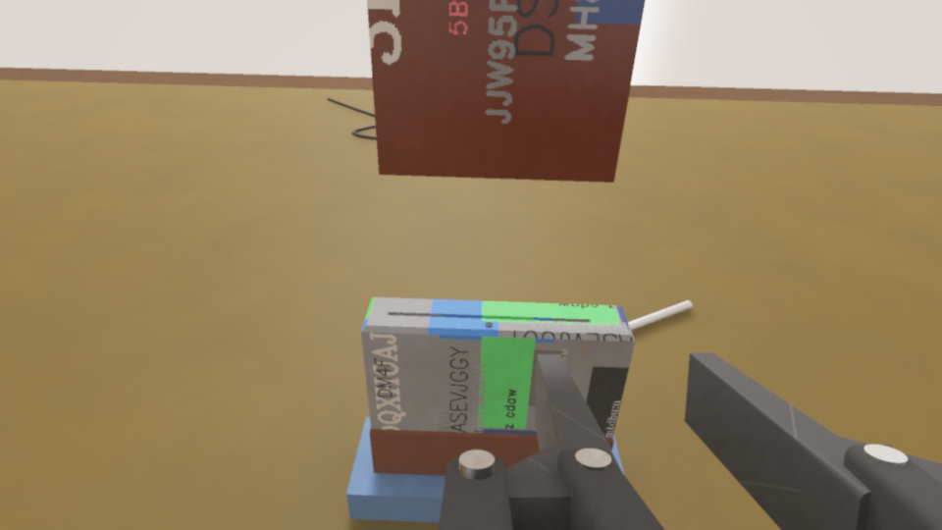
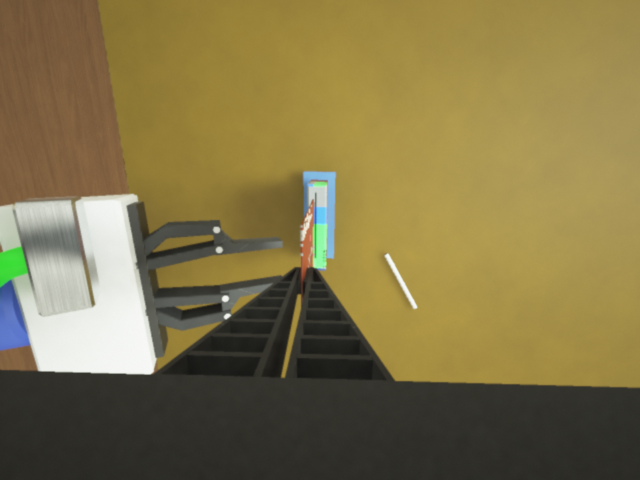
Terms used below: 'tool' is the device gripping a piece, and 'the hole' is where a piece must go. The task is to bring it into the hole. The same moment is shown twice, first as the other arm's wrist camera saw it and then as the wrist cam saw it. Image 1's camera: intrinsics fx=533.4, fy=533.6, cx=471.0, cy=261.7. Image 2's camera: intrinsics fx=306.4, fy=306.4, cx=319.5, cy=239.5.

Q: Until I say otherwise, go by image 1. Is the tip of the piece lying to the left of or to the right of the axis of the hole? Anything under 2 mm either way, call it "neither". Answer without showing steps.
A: neither
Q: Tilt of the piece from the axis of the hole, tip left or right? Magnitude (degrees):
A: 0.0°
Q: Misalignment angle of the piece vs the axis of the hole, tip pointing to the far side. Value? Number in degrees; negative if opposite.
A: 0.0
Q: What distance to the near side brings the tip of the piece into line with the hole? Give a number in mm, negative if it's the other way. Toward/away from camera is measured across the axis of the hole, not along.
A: 0.1
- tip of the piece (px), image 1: (496, 178)
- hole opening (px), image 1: (488, 317)
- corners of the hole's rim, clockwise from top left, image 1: (391, 311), (587, 319), (588, 322), (390, 315)
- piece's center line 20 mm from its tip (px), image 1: (500, 89)
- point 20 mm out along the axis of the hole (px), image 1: (492, 252)
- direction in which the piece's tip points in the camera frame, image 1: [-0.02, 0.86, 0.52]
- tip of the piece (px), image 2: (313, 238)
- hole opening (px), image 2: (315, 226)
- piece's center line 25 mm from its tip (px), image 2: (310, 248)
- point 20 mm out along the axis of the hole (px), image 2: (314, 232)
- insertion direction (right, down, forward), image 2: [0.03, -0.25, 0.97]
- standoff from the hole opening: 39.7 mm
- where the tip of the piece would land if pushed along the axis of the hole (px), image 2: (315, 226)
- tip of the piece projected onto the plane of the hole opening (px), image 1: (488, 317)
